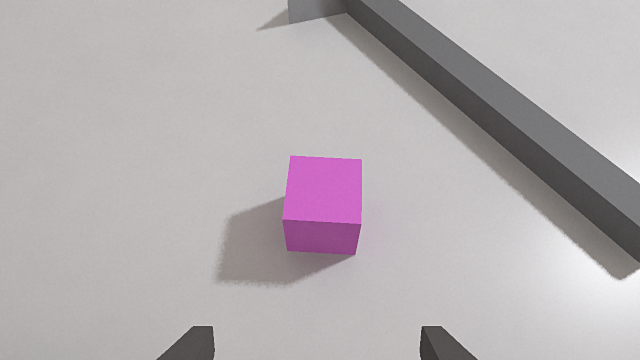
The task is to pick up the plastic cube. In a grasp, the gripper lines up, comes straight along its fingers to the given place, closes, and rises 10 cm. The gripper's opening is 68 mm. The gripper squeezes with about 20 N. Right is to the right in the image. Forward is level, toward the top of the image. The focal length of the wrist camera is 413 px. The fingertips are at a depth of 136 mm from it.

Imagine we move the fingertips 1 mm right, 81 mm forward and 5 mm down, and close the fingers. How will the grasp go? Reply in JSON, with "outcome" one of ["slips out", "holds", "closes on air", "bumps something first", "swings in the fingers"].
{"outcome": "closes on air"}

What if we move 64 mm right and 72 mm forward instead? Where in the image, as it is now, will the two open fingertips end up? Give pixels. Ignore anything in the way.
[388, 160] and [548, 160]
